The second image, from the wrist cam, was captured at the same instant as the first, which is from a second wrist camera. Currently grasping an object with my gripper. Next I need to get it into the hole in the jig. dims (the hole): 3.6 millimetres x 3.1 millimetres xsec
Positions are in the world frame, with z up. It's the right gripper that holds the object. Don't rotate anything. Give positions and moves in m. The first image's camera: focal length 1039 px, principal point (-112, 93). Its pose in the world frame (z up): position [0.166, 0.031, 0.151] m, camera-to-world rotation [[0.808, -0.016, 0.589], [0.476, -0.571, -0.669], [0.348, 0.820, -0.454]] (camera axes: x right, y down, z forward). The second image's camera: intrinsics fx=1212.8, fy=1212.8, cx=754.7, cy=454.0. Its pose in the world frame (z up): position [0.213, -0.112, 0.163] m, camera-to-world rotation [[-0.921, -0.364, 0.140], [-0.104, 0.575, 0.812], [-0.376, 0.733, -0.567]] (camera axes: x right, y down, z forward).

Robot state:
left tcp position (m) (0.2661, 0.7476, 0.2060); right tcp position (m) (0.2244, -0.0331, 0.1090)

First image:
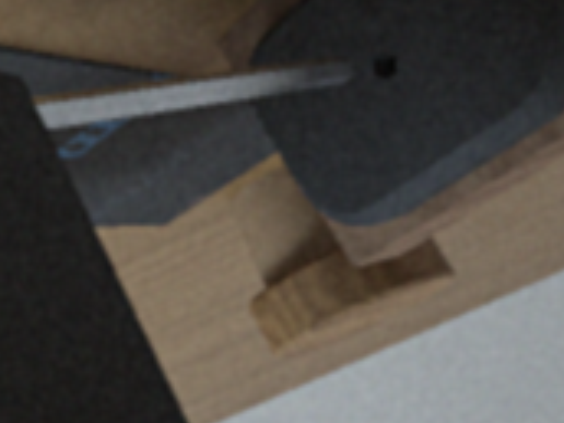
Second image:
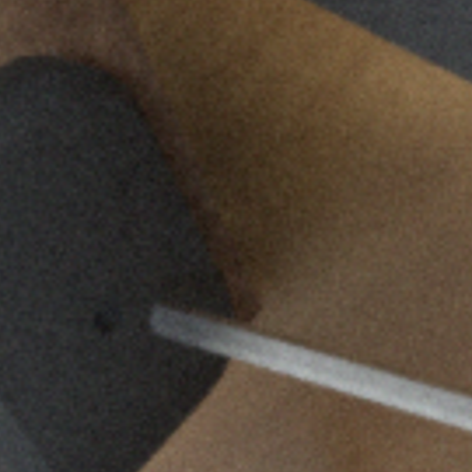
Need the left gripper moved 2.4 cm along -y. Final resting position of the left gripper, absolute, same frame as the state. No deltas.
(0.2661, 0.7236, 0.2060)
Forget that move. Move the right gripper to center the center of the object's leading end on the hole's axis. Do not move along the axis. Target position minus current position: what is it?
(-0.0001, 0.0012, 0.0009)
